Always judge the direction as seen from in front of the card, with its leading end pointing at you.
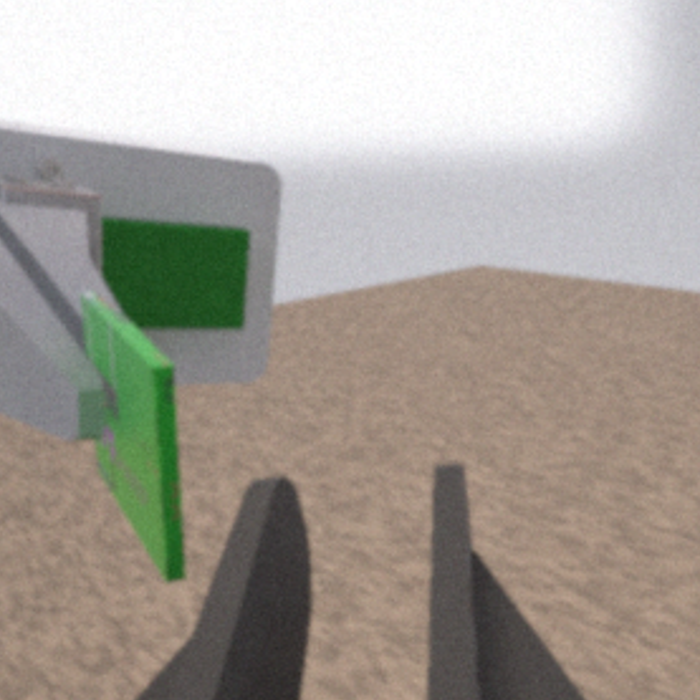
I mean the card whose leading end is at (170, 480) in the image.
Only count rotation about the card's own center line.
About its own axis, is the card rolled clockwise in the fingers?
no
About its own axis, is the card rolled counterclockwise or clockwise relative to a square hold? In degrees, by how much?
counterclockwise, 5.8°
